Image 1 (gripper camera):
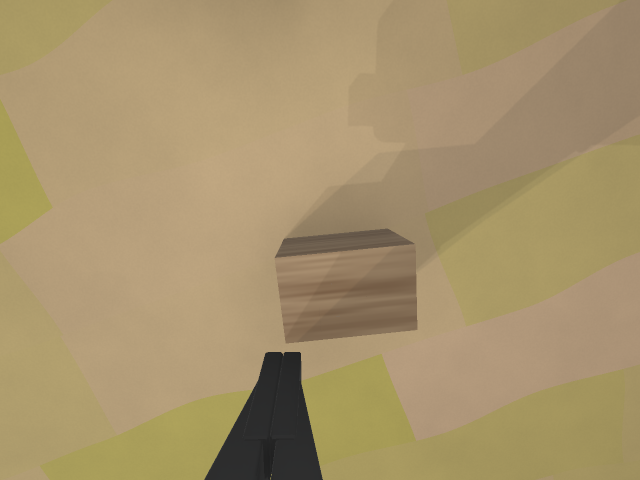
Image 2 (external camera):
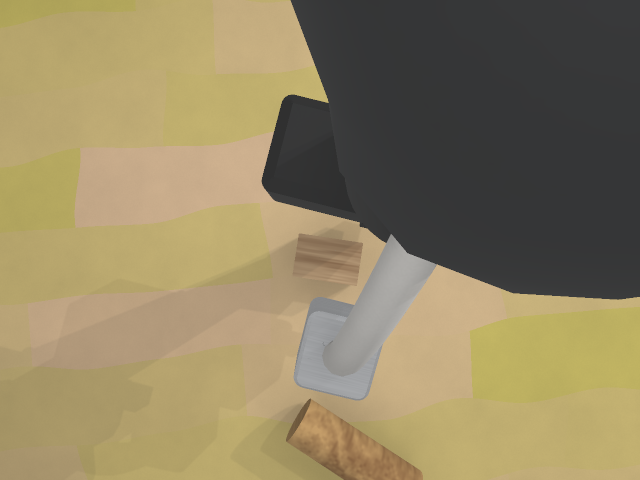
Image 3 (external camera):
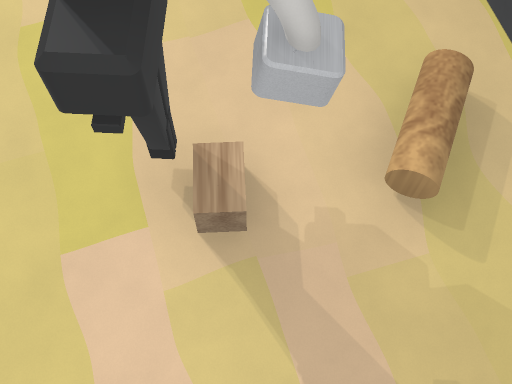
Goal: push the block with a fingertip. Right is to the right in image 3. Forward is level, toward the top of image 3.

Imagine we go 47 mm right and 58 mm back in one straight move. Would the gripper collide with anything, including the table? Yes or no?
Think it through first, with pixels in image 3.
Path of the gripper's tip: (164, 149) to (245, 245)
Height above the table: 17 mm to 17 mm
After 18 mm, a finger hits the block at (193, 152).
Answer: Yes
